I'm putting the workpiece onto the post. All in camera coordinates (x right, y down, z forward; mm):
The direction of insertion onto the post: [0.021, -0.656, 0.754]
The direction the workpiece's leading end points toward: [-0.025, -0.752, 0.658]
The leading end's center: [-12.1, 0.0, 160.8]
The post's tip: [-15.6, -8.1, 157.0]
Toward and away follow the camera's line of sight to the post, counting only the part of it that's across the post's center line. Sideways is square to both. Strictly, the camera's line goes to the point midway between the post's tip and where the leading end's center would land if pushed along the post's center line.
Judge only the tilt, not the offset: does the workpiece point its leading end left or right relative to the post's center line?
left
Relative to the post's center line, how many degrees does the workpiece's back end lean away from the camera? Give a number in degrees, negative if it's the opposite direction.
+7.3
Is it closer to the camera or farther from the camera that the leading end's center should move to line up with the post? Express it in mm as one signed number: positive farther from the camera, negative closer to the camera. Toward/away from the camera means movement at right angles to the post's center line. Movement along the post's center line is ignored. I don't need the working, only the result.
-7.9
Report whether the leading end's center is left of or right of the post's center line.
right
